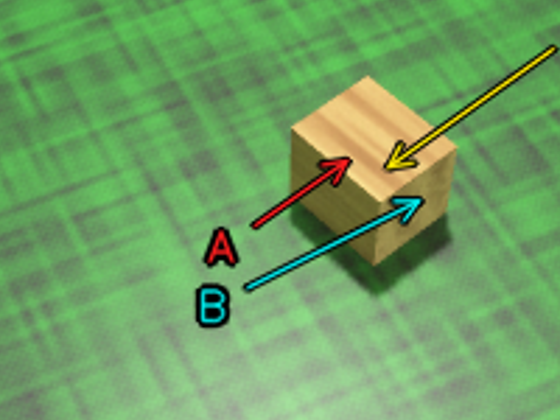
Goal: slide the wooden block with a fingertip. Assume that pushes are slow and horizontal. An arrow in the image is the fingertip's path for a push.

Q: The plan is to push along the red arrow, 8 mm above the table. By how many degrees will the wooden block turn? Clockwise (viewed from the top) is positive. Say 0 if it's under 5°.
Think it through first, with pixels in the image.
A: The push goes from [254, 225] to [346, 161].
In the image, it goes mostly right.
The center of mass is at [370, 170]. Projected to the push's height, it's at [369, 179].
The push's line passes above the center of mass.
Pushing right, above the center of mass, turns it clockwise.
Answer: 38
